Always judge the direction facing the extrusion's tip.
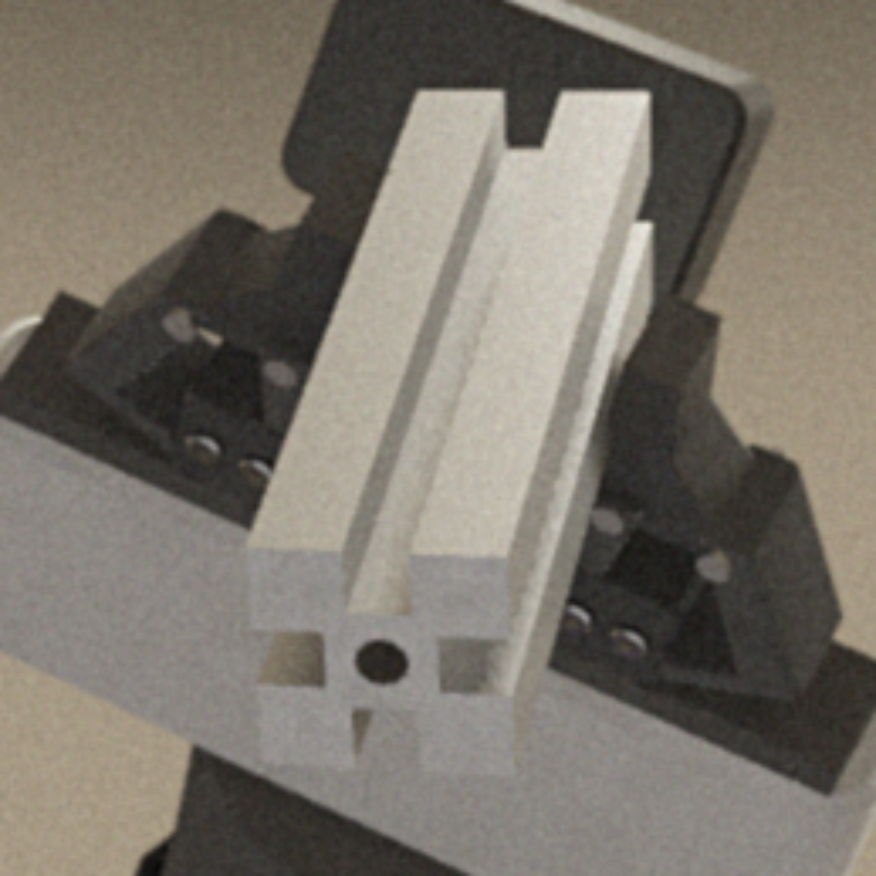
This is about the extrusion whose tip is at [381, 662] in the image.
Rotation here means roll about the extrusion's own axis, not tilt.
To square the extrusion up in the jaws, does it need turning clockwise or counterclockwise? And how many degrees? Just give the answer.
Clockwise, 20°

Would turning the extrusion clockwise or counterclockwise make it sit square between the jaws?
Clockwise
